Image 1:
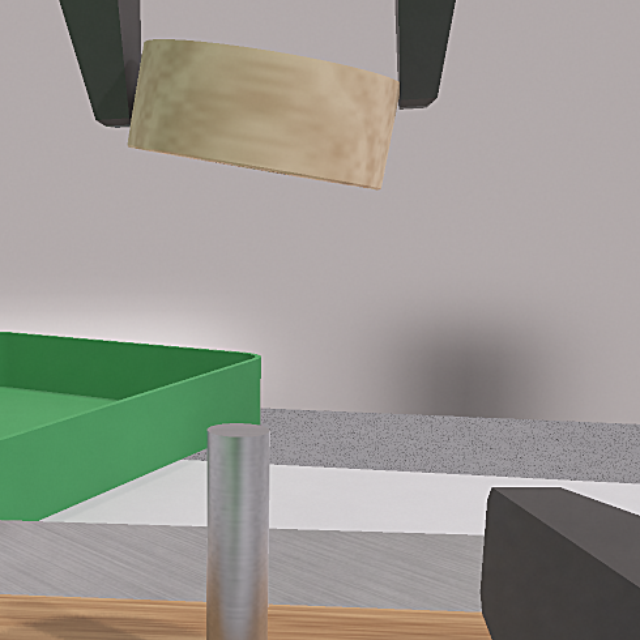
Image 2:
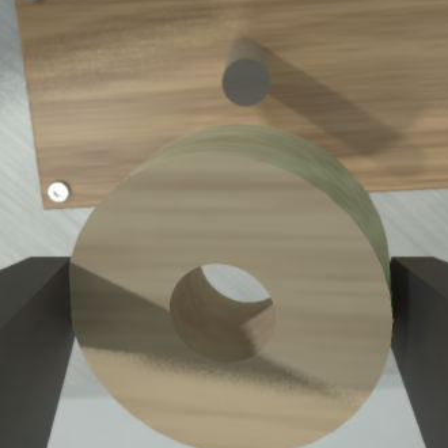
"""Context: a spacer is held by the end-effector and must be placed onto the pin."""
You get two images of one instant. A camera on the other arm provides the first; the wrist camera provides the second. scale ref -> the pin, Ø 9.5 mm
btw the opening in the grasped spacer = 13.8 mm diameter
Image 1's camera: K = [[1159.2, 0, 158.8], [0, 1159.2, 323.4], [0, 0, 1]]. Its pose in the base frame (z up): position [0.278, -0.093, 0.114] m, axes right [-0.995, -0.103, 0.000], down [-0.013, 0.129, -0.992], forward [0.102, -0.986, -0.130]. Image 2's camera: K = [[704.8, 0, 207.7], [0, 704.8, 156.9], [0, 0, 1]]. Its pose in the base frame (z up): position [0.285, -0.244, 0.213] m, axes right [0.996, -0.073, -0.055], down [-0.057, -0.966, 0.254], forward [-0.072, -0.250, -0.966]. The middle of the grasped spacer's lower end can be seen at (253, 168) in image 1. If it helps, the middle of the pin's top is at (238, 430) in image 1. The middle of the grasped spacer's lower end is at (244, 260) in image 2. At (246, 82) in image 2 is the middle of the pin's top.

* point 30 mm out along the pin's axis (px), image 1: (240, 231)
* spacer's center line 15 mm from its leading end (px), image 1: (269, 76)
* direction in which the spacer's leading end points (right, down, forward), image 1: [-0.17, 0.98, 0.14]
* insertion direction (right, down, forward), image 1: [0.00, 0.99, 0.13]
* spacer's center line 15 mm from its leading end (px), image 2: (224, 307)
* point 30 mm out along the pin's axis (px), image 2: (245, 112)
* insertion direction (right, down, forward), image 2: [0.06, -0.25, 0.97]
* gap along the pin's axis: 0.0392 m
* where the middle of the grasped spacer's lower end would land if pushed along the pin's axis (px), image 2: (245, 184)
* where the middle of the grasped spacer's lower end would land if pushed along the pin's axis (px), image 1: (250, 403)
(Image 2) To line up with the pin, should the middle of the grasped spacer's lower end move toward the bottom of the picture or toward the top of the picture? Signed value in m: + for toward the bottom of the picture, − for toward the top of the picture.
-0.0207
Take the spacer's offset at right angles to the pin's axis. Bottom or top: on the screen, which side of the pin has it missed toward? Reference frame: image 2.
bottom
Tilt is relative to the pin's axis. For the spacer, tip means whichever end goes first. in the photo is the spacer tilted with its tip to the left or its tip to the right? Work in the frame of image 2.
right
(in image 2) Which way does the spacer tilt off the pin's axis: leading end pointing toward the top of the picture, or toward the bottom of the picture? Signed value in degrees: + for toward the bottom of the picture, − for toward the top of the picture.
-1
